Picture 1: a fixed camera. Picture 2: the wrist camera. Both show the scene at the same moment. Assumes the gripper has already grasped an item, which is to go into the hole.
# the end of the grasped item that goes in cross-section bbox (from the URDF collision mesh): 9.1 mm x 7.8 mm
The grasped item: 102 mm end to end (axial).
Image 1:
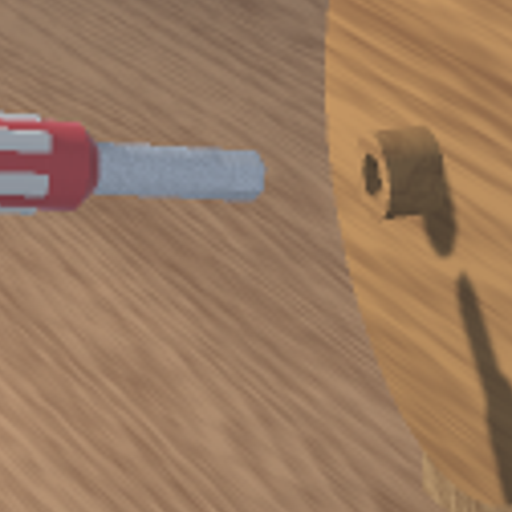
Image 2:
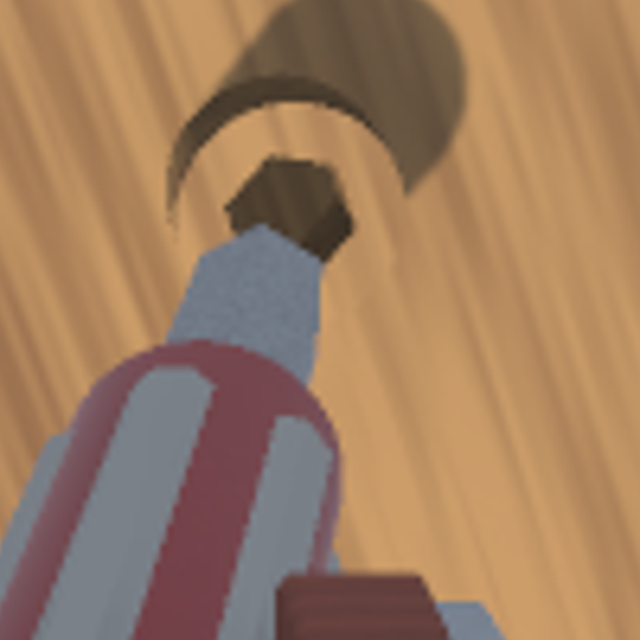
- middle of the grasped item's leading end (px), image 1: [257, 176]
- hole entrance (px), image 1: [372, 176]
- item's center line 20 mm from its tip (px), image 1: [149, 170]
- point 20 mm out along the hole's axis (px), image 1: [267, 192]
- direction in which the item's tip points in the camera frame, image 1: [0.83, 0.06, 0.56]
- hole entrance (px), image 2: [290, 217]
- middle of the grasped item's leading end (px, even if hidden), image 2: [260, 289]
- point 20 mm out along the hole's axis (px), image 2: [321, 283]
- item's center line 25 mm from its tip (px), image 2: [218, 422]
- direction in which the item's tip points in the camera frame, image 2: [0.18, -0.43, 0.88]
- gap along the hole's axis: 22.4 mm
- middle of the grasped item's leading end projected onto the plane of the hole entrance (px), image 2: [231, 215]
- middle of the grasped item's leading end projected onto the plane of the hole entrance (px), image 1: [375, 158]

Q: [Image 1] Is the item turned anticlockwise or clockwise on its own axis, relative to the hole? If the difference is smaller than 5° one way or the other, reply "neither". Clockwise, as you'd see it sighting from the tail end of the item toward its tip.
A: clockwise

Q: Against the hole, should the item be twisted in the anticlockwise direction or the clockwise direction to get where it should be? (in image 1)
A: anticlockwise

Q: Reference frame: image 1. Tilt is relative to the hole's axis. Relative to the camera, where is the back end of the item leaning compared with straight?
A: Toward the camera

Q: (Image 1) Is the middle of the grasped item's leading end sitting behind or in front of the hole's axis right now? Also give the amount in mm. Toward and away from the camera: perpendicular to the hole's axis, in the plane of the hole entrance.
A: 2.8 mm in front

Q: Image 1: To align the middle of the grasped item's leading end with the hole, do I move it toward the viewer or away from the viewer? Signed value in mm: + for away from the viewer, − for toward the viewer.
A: +2.8

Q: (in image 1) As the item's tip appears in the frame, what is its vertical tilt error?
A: Tip tilted down

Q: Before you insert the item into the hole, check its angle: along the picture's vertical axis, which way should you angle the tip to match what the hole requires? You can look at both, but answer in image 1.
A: Up

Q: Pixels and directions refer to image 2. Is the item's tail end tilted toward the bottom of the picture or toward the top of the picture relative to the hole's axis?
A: down

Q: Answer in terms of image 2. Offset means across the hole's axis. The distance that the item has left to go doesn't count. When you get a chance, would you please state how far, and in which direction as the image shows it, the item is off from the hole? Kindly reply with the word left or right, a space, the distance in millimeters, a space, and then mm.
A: left 4.2 mm

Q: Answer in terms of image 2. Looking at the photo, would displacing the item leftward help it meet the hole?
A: No

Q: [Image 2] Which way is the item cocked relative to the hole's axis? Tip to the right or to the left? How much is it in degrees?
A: 11° right

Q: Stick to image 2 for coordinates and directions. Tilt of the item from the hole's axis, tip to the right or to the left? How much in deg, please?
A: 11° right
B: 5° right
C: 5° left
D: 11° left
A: A
